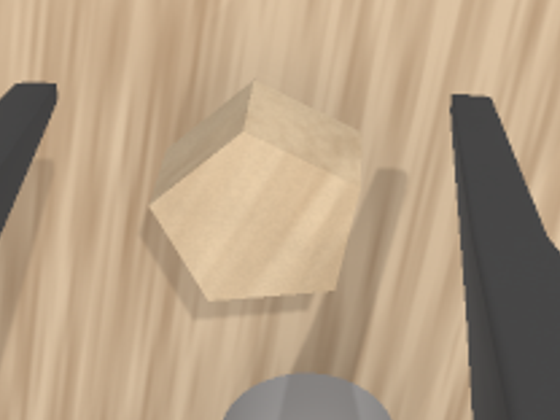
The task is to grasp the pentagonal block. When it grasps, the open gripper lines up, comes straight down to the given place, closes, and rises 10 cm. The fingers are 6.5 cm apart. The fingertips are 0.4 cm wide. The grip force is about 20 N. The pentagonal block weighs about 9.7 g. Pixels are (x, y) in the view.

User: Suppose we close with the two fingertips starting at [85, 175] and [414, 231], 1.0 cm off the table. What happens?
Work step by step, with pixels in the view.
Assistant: Way in: clear.
The fingers overlap it by 0.5 cm from their tips.
Width at the pads: 3.7 cm
Once gripped, the pads press on it head-on.
Weight: about 9.7 g
Center of mass: [264, 195], 0.2 cm horizontally from the middle of where it's gripped
The pads can hold that.
Answer: It's held firmly, and lifts cleanly.
